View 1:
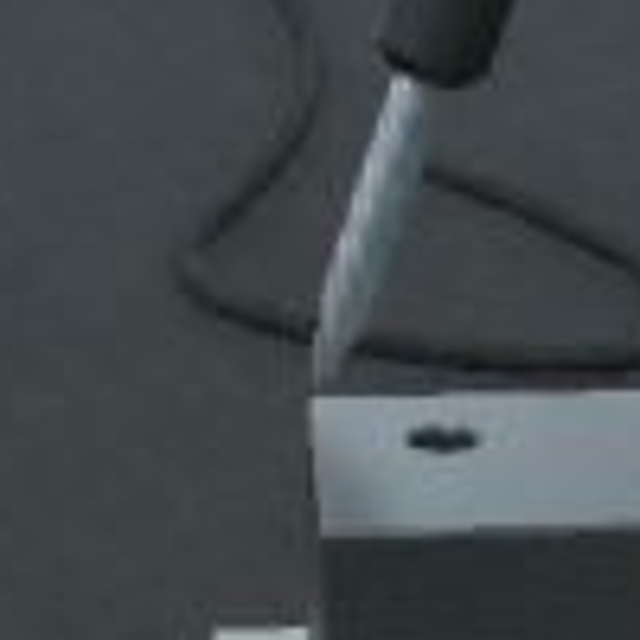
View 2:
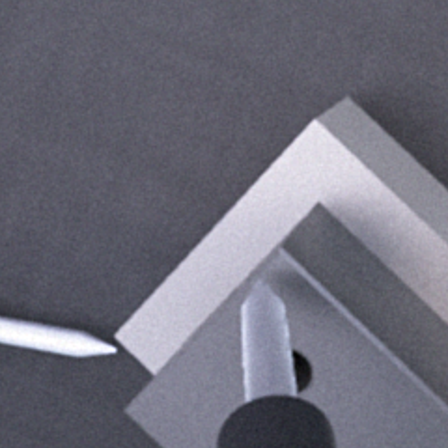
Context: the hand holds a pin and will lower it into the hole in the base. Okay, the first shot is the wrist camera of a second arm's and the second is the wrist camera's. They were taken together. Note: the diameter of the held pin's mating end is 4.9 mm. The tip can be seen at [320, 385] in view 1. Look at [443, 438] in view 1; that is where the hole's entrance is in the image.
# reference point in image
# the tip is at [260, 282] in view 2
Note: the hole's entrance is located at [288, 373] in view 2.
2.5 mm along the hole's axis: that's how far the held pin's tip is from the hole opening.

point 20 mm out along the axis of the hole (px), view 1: [445, 221]
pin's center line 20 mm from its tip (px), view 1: [390, 177]
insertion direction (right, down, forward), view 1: [0.01, 0.93, 0.37]
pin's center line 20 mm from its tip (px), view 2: [269, 374]
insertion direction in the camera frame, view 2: [0.19, -0.15, 0.97]
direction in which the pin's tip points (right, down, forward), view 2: [-0.08, -0.32, 0.94]
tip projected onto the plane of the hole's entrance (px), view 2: [265, 276]
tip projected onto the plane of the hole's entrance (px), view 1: [320, 411]
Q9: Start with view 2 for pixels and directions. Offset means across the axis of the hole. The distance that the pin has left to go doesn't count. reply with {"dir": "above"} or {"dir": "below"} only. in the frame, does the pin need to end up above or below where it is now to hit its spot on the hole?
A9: {"dir": "below"}
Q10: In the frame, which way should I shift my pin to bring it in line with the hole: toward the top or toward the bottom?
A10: bottom
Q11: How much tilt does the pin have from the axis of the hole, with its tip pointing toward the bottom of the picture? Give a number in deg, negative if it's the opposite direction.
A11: -10
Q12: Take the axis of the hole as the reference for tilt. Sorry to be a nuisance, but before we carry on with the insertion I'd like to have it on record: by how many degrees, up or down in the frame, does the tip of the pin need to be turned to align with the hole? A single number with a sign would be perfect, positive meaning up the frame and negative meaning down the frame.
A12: -10°
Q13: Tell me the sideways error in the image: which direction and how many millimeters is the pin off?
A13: Left, 2.9 mm
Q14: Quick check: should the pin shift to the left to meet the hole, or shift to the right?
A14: It should shift to the right.
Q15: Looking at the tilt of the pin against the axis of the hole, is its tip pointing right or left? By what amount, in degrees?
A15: 16° left
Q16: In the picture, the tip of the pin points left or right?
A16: left
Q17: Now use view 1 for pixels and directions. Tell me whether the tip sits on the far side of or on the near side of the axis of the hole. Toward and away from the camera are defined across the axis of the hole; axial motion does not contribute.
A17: far side
